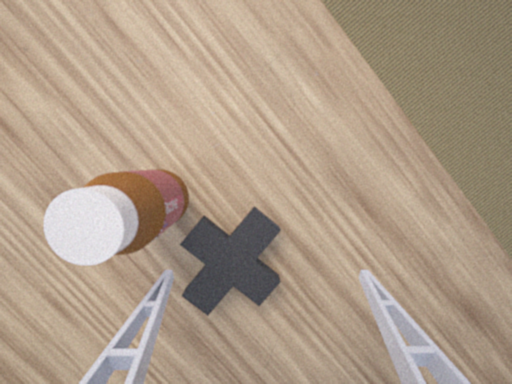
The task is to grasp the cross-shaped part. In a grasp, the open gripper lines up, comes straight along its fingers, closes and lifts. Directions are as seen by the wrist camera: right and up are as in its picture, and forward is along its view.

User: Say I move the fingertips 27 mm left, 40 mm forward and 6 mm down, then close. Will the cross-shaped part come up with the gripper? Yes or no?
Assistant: Yes

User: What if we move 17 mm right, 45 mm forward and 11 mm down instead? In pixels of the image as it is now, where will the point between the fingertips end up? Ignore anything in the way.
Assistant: (289, 269)

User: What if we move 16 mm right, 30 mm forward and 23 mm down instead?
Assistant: (291, 296)
